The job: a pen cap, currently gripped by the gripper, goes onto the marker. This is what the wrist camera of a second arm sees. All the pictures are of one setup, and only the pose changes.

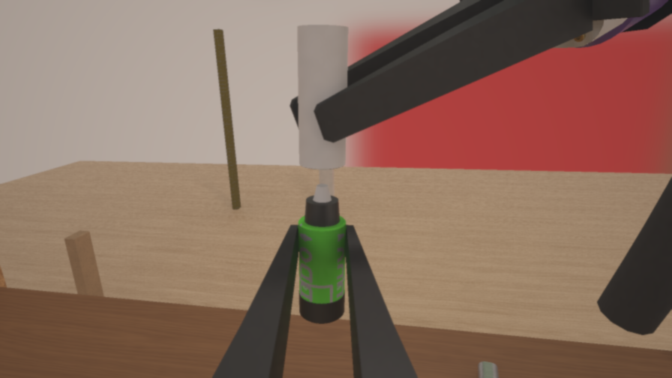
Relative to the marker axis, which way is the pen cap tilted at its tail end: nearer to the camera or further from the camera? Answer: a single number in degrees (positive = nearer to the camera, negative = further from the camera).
0.0
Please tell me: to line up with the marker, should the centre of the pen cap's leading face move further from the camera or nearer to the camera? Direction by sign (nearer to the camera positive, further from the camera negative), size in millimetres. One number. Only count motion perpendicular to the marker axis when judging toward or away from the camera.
0.0
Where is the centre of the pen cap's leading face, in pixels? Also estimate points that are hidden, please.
(322, 164)

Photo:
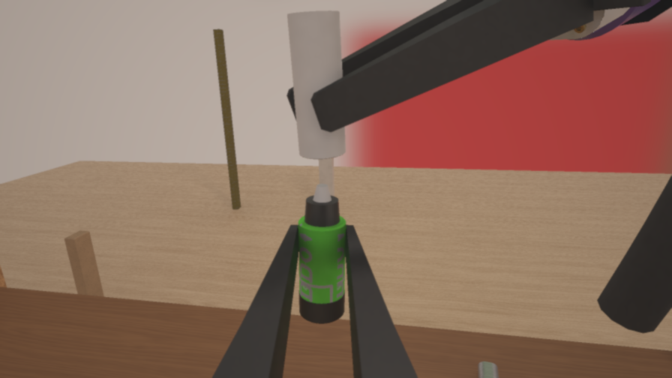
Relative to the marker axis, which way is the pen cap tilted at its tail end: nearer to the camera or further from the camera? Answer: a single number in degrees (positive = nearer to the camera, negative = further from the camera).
+2.9
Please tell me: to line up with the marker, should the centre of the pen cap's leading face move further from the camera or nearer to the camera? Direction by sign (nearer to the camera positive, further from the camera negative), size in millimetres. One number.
+0.1
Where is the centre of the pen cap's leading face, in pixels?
(322, 152)

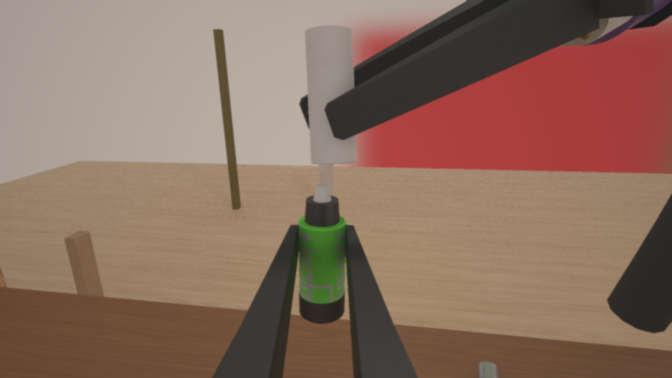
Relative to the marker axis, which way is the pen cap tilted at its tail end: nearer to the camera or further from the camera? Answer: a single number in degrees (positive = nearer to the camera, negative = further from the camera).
-9.9
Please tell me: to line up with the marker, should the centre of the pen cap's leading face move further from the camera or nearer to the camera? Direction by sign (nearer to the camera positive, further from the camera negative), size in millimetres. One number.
+2.4
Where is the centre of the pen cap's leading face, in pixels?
(333, 162)

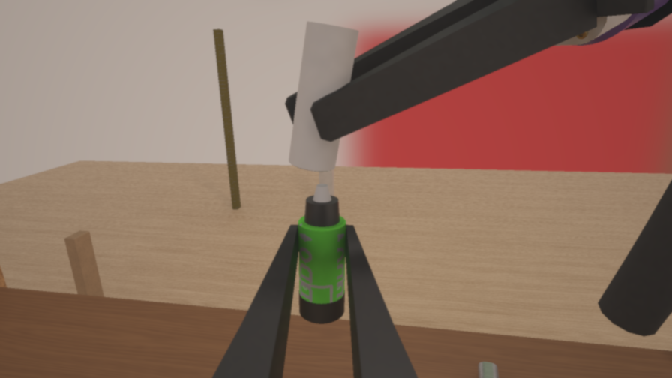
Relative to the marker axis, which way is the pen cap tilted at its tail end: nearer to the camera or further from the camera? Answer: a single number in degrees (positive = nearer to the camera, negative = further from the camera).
+3.1
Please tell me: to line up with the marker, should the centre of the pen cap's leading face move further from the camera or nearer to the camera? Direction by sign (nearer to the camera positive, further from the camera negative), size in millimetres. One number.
-2.3
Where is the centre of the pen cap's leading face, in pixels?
(312, 164)

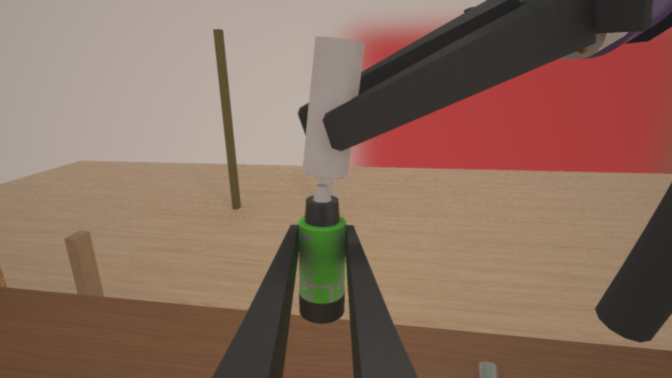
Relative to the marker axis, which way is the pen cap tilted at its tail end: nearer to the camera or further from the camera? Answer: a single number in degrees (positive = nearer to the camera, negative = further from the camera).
0.0
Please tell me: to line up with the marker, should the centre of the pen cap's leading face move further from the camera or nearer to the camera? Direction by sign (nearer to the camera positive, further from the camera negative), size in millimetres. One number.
+1.4
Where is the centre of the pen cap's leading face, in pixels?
(325, 172)

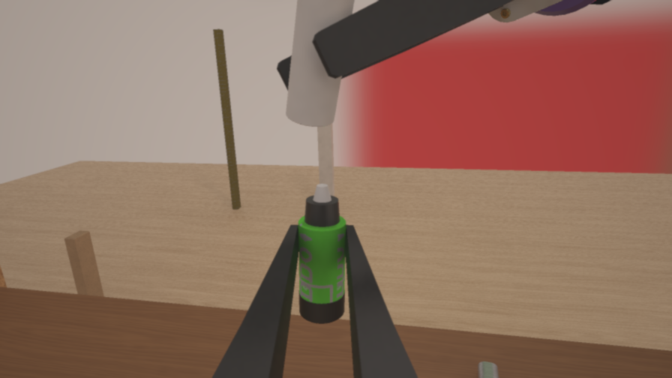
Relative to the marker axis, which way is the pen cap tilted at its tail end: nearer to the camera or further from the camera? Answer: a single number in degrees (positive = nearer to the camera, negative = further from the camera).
+14.3
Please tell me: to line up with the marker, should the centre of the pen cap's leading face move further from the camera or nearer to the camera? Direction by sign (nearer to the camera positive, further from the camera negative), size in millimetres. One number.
-2.2
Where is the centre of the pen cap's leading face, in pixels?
(310, 117)

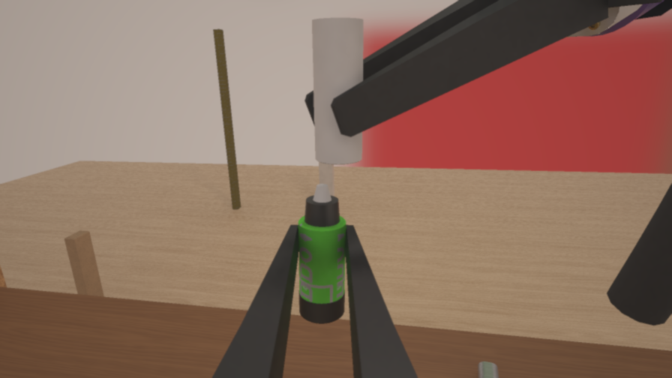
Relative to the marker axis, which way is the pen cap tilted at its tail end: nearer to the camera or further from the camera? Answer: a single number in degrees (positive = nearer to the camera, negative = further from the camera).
+0.4
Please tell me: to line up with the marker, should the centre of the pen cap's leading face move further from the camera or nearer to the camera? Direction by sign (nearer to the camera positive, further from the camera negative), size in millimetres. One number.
-0.7
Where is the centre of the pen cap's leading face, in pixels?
(338, 159)

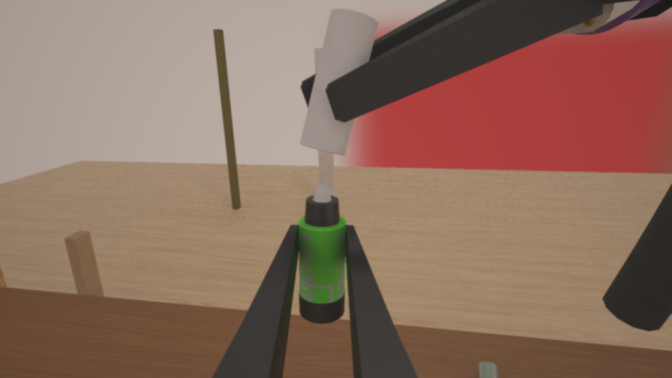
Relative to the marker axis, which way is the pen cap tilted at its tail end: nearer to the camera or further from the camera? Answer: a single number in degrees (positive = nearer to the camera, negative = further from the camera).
-8.9
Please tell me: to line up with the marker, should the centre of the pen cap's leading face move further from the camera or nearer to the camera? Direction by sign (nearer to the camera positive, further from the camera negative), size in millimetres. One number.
0.0
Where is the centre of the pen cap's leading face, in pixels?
(322, 149)
